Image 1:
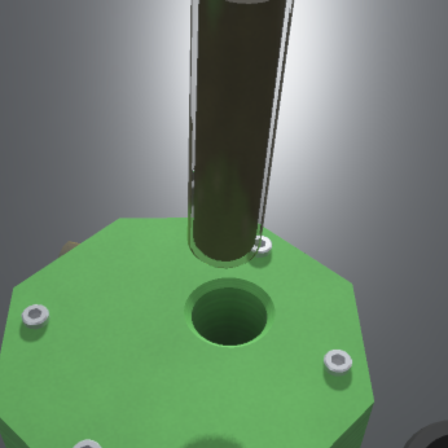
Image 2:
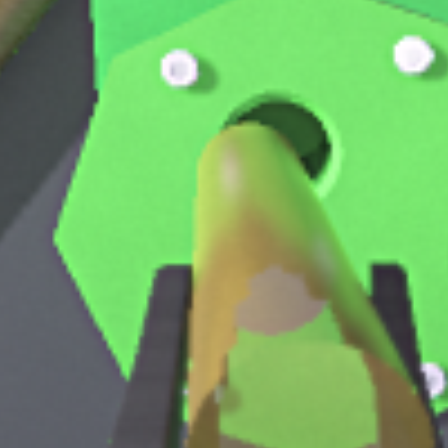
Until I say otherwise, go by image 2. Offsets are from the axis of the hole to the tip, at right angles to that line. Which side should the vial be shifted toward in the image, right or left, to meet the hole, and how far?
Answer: Right, 3.3 mm
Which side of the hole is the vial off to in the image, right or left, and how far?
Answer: Left, 3.3 mm
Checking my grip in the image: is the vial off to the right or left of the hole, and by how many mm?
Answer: Left, 3.3 mm
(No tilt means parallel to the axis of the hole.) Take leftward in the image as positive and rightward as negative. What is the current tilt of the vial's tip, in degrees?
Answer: 5°
